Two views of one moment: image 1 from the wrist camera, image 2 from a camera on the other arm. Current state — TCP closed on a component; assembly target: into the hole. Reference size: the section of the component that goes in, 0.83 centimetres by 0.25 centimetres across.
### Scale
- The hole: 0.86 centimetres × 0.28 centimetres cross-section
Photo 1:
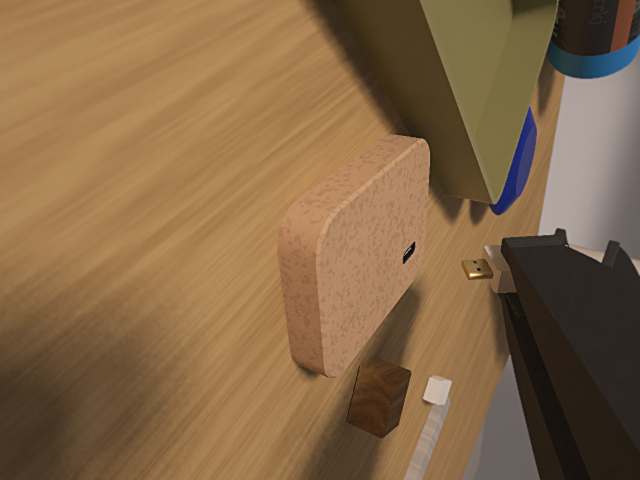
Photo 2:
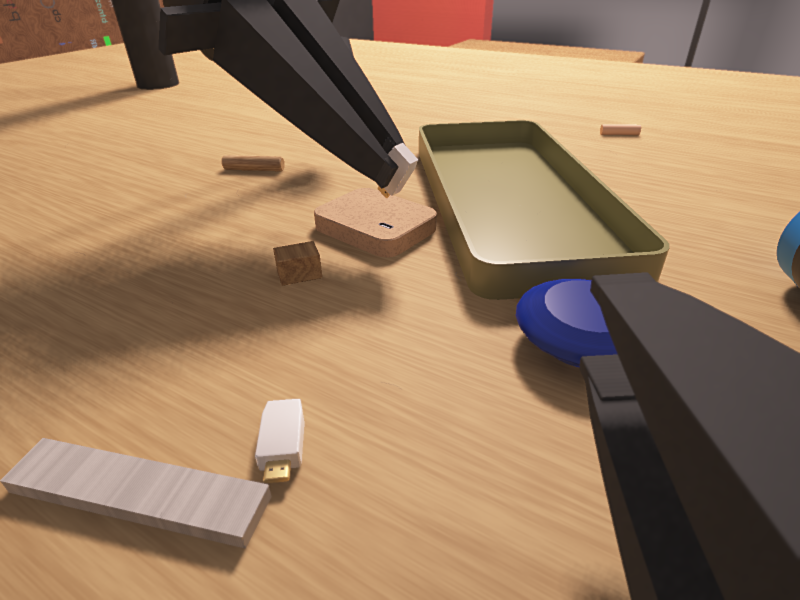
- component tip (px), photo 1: [465, 269]
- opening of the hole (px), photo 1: [409, 252]
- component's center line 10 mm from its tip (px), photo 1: [499, 268]
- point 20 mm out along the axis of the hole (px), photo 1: [471, 269]
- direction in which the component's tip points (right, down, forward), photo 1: [-1.00, 0.04, -0.01]
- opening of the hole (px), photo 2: [386, 225]
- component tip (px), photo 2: [382, 192]
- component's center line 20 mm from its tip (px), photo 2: [397, 168]
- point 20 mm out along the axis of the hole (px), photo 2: [384, 192]
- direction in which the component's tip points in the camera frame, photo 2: [-0.40, 0.46, 0.79]
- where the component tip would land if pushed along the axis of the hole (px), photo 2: [383, 223]
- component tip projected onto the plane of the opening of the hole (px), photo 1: [405, 253]
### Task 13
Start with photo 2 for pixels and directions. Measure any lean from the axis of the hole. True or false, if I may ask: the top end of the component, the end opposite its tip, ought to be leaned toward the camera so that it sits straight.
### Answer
False
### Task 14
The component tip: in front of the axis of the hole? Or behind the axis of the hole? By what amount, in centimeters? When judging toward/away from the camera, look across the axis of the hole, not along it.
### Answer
0.26 cm behind
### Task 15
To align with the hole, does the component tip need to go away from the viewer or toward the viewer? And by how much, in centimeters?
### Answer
0.26 cm toward
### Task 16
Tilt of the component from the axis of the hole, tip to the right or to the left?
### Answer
left
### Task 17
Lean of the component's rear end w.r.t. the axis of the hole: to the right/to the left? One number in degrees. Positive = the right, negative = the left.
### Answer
+24
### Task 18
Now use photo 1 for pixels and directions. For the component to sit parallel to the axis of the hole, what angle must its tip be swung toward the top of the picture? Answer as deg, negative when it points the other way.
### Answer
+18
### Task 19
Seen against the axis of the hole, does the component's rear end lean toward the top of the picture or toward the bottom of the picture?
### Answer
up
